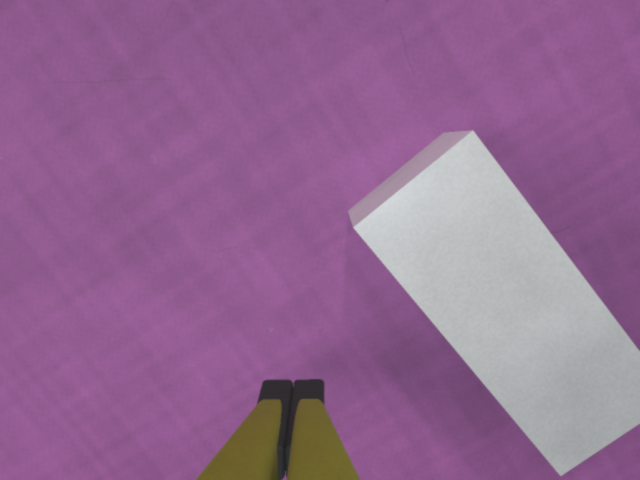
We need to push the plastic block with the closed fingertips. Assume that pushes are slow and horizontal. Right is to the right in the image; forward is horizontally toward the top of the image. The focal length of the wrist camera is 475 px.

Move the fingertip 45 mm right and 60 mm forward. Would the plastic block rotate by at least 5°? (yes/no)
yes

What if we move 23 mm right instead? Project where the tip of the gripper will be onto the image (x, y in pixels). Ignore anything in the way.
(374, 393)

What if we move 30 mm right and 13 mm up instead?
(408, 419)

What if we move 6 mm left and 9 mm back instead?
(272, 420)
